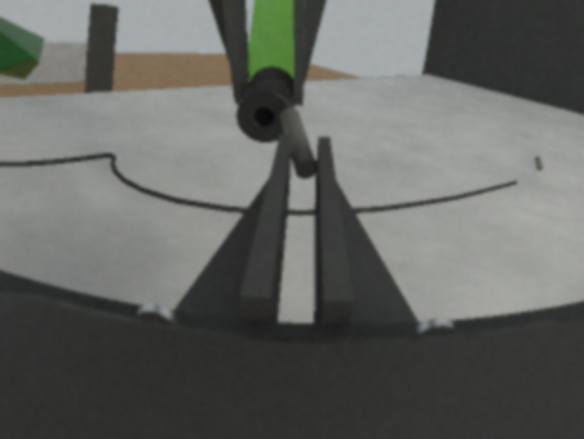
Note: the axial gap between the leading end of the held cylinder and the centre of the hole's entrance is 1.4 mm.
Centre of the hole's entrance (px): (264, 117)
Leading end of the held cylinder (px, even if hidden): (289, 114)
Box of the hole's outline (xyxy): [253, 107, 274, 127]
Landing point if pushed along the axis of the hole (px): (290, 113)

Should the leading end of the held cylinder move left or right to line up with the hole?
Left

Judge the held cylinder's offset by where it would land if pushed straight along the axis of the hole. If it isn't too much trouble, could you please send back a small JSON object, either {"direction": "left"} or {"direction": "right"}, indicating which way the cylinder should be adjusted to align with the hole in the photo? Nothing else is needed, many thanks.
{"direction": "left"}

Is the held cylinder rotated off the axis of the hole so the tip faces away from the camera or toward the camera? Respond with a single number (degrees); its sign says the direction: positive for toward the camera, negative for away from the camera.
5

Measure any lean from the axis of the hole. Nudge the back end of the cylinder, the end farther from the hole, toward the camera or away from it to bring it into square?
Toward the camera

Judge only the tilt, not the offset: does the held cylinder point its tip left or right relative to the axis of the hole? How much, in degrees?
Left, 13 deg

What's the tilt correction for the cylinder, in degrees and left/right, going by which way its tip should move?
13° right

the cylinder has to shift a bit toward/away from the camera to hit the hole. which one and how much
away, 3 mm

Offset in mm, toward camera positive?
3 mm
